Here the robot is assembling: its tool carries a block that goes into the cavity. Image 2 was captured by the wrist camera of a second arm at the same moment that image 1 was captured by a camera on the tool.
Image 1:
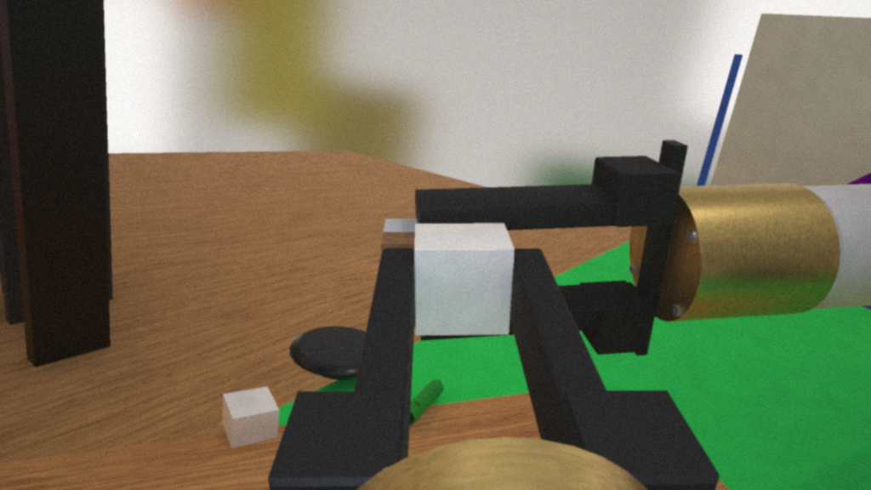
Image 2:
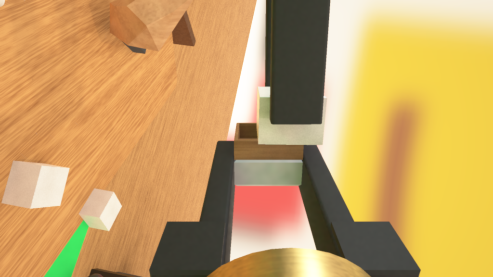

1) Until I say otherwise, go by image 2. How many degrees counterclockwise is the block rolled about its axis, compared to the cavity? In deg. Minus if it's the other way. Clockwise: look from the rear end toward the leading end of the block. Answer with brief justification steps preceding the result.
Across its leading end, its midline runs from (257, 134) to (315, 135)
Matched to the cavity, that would run from (257, 134) to (315, 135)
So it's rolled about 0°
Final answer: 0
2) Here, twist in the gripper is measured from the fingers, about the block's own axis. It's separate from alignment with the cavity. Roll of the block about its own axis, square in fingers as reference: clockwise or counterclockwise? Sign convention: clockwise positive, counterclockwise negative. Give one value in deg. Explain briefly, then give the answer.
Across its leading end, its midline runs from (257, 134) to (315, 135)
Square in the fingers, that would run from (257, 134) to (315, 135)
So it's rolled about 0°
Final answer: 0
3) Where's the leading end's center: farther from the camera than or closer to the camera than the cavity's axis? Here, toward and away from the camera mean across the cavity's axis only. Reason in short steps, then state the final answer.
Image 2: leading end at (286, 135), cavity at (266, 130)
Image 1: leading end at (458, 263), cavity at (430, 287)
Let g be the gap along the axis, d the offset away from image 2's camera, and s the offset to the right in image 2
s ≈ 11.4 mm
In image 2 it looks -2.3 mm out along the axis: 0.96 g + 0.28 d - 0.01 s = -2.3
In image 1 it looks 10.8 mm across the axis (right is positive): -0.99 d + 0.11 s = 10.8
Solving: g = 0.5 mm, d = -9.6 mm
Final answer: Closer
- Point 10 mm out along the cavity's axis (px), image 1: (431, 299)
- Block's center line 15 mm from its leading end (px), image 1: (461, 281)
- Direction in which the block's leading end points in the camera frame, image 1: [-0.03, -0.39, 0.92]
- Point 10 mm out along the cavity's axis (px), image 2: (267, 114)
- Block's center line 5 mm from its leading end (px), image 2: (287, 126)
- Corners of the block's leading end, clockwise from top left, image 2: (256, 126), (310, 127), (322, 145), (258, 144)
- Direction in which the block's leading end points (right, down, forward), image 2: [-0.01, 0.95, 0.31]
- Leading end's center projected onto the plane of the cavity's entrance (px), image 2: (286, 135)
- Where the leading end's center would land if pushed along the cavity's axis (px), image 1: (458, 263)
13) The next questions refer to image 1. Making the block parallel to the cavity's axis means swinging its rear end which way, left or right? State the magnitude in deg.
1° left
